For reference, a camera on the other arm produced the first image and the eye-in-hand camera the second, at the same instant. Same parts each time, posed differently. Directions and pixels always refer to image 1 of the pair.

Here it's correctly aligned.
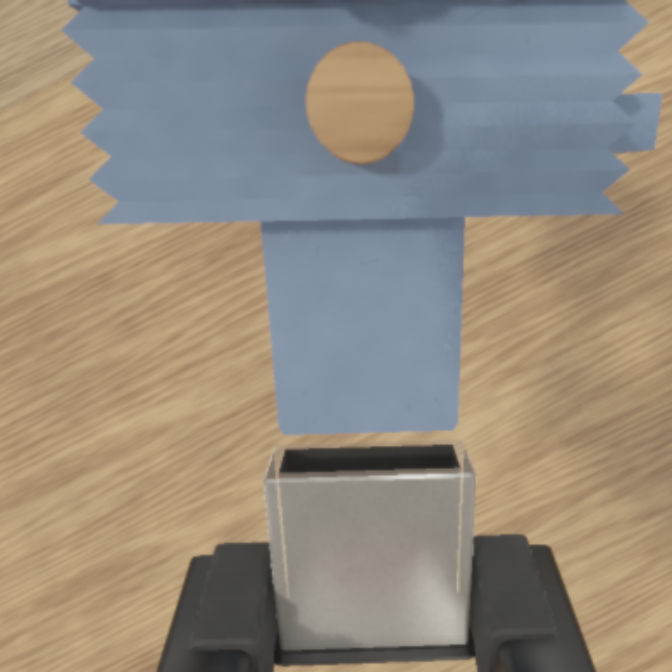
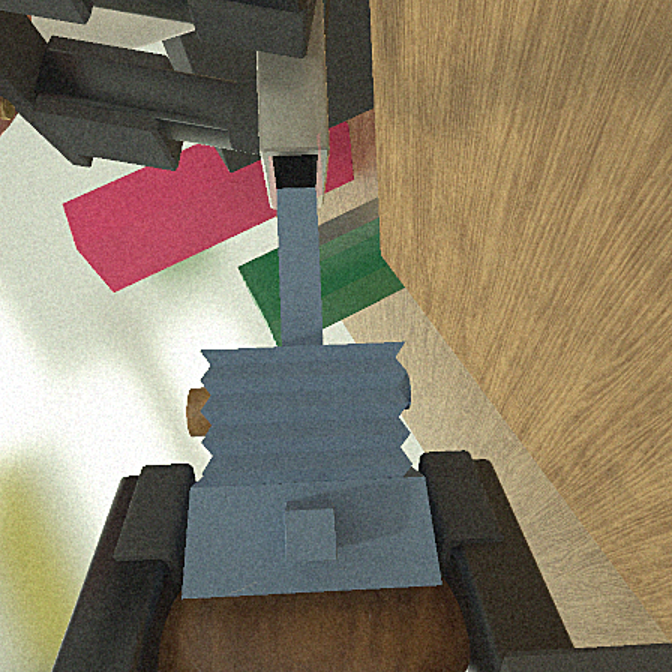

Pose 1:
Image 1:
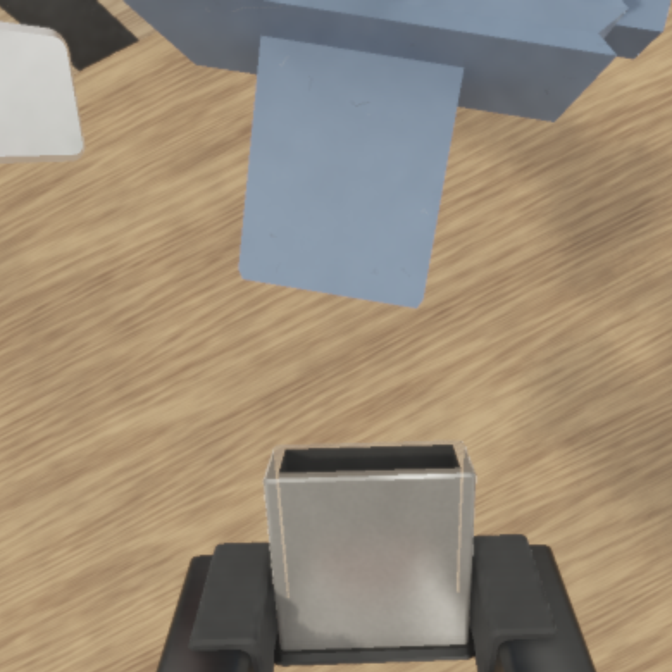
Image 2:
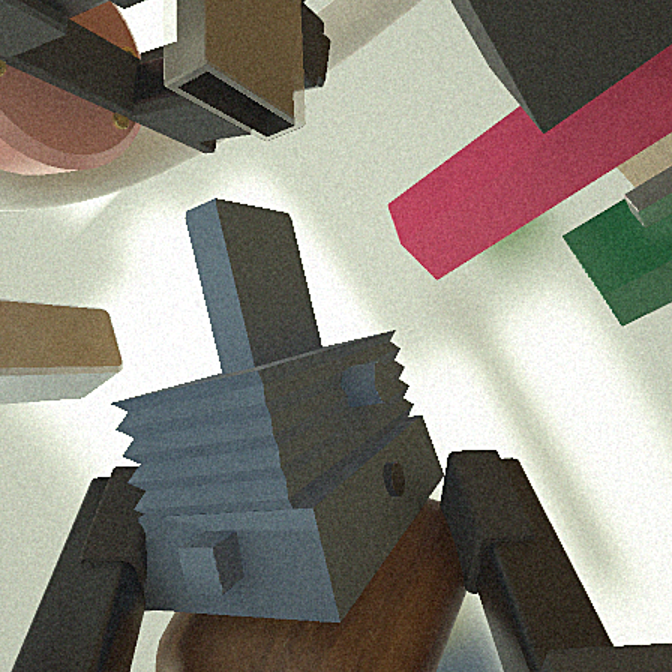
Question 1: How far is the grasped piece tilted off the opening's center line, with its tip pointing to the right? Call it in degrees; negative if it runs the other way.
-10
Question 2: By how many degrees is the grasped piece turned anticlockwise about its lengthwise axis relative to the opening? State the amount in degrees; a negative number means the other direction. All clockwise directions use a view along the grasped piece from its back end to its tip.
-6
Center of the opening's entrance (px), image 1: x=369, y=458
